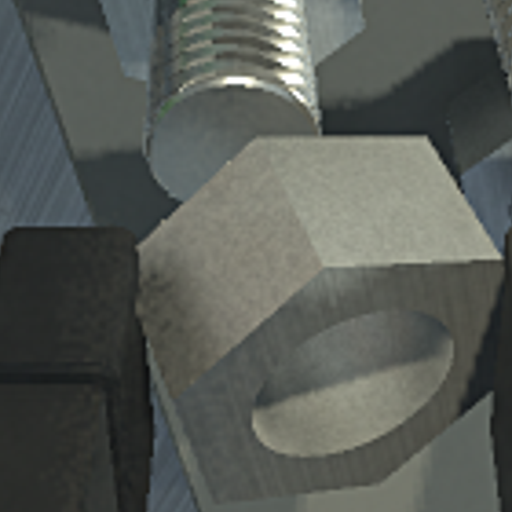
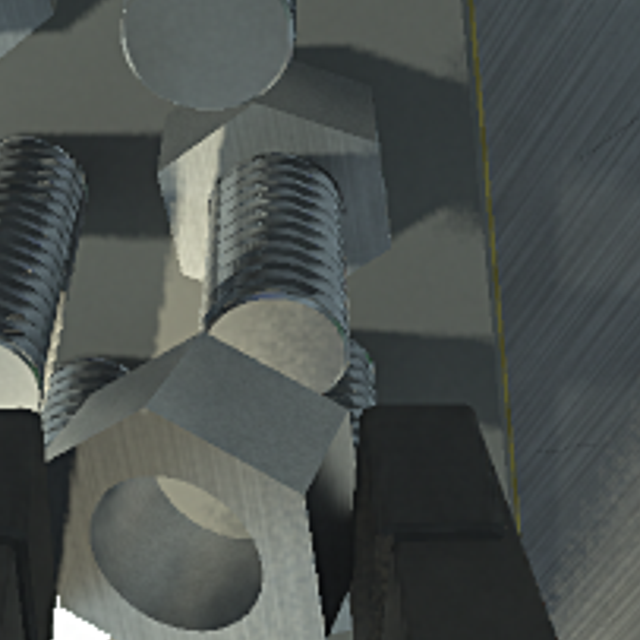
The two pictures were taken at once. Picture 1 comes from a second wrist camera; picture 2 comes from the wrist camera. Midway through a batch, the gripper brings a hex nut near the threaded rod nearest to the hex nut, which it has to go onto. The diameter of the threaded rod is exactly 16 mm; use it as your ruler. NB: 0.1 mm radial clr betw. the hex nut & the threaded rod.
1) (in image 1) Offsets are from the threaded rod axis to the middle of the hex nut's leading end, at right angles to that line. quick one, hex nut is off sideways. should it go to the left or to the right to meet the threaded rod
to the left
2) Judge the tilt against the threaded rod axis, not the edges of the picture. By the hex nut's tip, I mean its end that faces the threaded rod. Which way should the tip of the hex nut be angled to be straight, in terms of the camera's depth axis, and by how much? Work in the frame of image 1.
Away from the camera, 9°
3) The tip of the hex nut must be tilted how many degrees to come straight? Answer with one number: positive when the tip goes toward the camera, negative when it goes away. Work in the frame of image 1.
-9°
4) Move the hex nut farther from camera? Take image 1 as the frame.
Yes
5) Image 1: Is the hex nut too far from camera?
No
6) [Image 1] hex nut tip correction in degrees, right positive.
18
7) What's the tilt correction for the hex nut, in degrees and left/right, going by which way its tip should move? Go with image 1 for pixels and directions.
18° right
